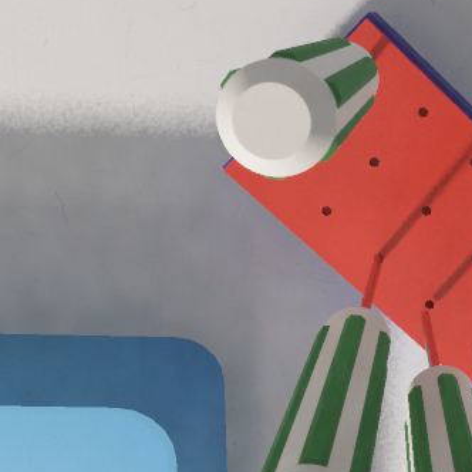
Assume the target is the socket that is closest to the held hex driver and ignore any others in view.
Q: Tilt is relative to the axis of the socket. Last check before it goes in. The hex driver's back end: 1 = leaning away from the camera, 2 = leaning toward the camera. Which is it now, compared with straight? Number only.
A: 2

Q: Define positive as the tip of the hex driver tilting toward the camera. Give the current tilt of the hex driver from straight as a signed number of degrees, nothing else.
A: -5

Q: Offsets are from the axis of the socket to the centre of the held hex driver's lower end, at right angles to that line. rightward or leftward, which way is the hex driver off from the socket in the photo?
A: leftward

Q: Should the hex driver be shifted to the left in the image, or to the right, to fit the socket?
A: It should be shifted to the right.

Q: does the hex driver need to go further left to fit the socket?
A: no

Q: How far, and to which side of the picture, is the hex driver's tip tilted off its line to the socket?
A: 5° to the left

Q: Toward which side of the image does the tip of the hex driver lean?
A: Left

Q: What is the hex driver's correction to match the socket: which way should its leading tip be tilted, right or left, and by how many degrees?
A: Right, 5 degrees

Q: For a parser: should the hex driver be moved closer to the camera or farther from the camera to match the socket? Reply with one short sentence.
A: It should be moved closer to the camera.

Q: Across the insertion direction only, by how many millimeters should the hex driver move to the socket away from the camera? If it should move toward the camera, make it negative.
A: -2.2 mm
